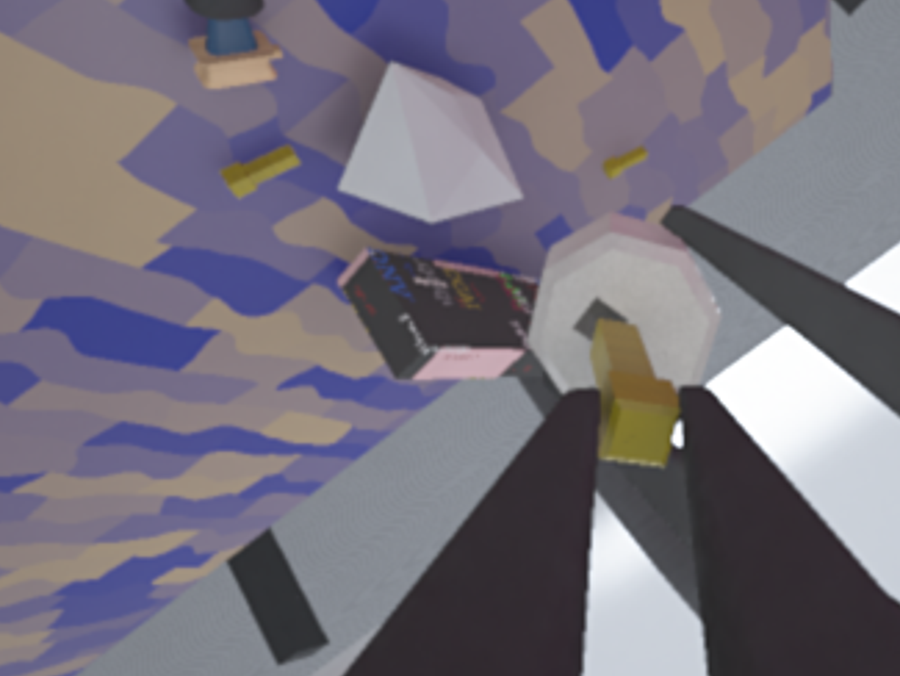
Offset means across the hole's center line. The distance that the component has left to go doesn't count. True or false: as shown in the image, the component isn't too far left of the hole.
True
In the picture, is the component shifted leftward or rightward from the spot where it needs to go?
It's shifted rightward.
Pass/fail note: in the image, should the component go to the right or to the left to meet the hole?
To the left
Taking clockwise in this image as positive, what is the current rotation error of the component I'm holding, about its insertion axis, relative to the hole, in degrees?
-23.7°
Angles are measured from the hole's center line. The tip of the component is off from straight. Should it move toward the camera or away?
away
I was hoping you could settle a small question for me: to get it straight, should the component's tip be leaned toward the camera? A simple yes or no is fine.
No
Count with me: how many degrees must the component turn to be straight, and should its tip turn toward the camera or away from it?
4.7 degrees, away from the camera.
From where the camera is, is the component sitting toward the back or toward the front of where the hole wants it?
back
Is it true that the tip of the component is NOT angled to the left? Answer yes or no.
no
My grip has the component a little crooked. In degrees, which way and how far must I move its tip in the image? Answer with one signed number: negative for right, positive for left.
-6.8°
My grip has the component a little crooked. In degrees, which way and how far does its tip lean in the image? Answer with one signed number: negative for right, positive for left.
6.8°
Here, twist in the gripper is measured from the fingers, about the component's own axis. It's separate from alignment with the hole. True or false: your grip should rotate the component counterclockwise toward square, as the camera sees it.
True
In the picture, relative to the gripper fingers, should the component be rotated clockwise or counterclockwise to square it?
It should be rotated counterclockwise.
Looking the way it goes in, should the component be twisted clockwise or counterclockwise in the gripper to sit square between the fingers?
It should be twisted counterclockwise in the gripper.
